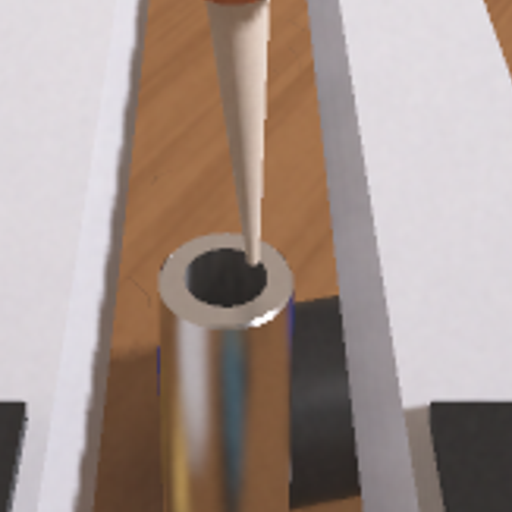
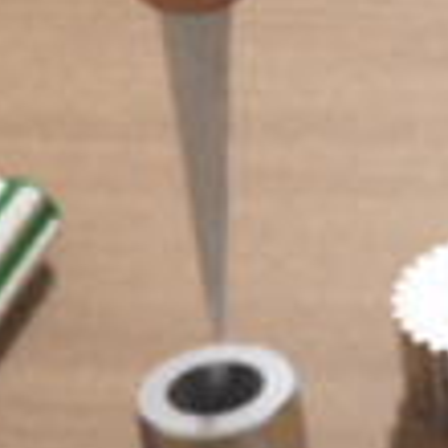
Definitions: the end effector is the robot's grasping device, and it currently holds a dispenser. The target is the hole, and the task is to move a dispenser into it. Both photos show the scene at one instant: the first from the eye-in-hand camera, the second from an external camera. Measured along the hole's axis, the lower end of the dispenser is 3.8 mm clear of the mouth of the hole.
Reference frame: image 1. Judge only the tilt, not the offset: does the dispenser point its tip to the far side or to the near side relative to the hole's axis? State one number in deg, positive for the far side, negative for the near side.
4

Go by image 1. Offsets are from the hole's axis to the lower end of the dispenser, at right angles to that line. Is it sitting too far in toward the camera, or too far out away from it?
Too far in toward the camera

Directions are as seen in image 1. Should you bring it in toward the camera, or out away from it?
Out away from it

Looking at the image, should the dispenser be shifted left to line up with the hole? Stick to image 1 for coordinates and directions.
Yes

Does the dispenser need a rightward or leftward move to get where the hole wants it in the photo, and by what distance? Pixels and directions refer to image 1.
Leftward, 3.3 mm
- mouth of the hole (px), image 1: (225, 276)
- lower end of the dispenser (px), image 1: (252, 261)
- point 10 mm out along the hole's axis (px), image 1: (225, 210)
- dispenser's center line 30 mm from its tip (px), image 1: (240, 58)
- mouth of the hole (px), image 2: (215, 388)
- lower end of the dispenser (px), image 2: (218, 337)
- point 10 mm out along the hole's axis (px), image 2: (202, 305)
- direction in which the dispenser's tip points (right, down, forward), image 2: [-0.01, 0.87, 0.50]
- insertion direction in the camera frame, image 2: [0.07, 0.88, 0.48]
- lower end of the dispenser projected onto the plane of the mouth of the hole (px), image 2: (223, 368)
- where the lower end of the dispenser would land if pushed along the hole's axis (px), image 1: (252, 285)

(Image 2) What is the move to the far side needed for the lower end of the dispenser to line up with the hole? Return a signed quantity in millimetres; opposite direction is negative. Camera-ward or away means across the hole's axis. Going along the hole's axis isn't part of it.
-3.5

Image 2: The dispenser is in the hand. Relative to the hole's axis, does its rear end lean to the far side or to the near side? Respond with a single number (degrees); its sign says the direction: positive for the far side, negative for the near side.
-2
